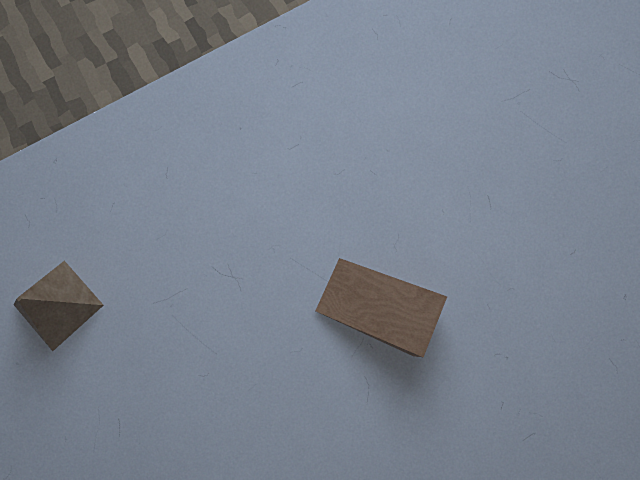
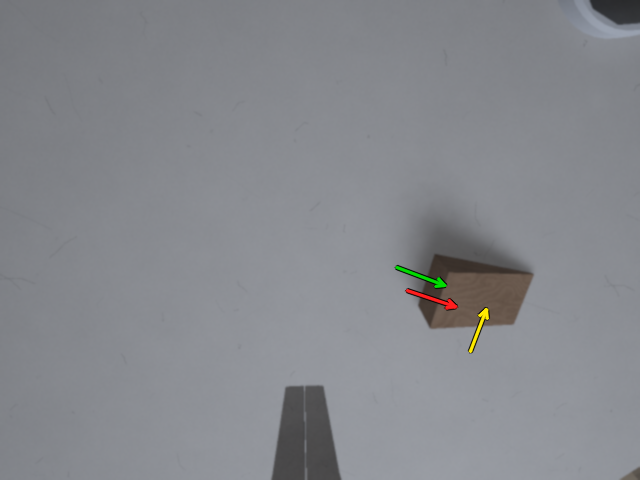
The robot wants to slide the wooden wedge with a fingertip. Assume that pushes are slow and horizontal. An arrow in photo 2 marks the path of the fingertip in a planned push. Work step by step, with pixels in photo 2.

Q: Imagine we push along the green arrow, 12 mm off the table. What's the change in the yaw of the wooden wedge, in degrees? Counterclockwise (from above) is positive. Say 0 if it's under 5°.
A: Center of mass: [466, 293]
Path: [396, 267] to [444, 285]
The line of the push goes through the center of mass.
That leaves almost no lever to turn it.
Answer: 0
